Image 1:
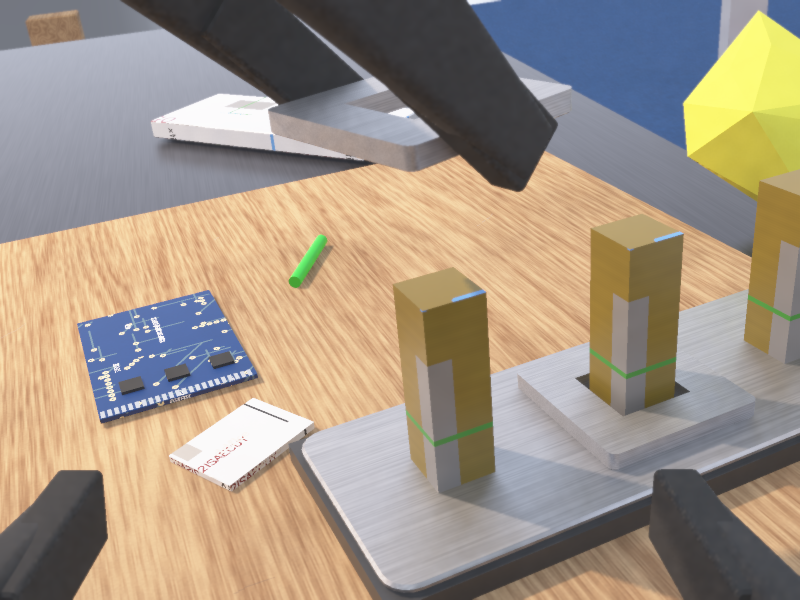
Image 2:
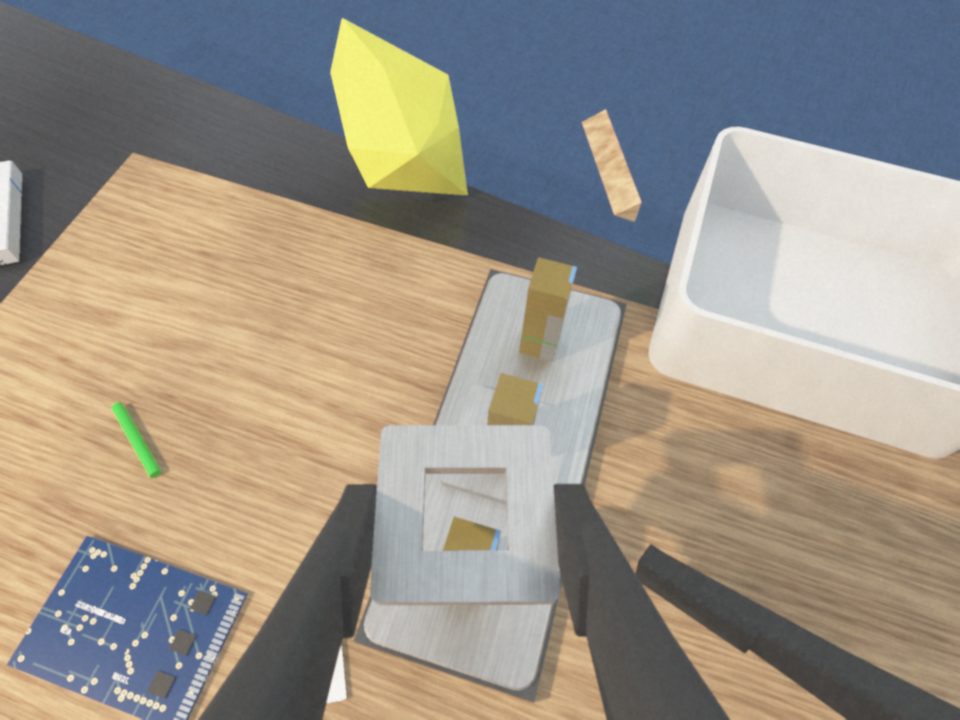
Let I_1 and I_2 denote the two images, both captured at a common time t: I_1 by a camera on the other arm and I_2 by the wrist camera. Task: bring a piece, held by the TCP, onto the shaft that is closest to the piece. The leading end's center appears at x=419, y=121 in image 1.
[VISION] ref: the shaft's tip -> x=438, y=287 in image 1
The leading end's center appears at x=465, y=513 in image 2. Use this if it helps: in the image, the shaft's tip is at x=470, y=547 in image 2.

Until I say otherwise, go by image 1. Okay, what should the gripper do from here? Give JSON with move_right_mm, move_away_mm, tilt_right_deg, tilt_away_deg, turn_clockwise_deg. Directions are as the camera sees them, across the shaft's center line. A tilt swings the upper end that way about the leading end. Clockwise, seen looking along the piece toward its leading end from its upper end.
{"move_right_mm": 1.3, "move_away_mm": -0.7, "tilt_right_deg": 0, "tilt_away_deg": 0, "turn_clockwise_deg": 17}
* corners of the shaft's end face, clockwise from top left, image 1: x=392, y=284, x=453, y=266, x=486, y=292, x=422, y=311
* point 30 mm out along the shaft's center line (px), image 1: x=428, y=155
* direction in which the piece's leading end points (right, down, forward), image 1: [0.09, 0.88, 0.46]
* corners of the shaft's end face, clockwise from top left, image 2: x=453, y=515, x=501, y=530, x=487, y=580, x=437, y=564
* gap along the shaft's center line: 37 mm
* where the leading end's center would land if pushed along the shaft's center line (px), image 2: x=465, y=548
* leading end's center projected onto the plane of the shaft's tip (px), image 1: x=432, y=286
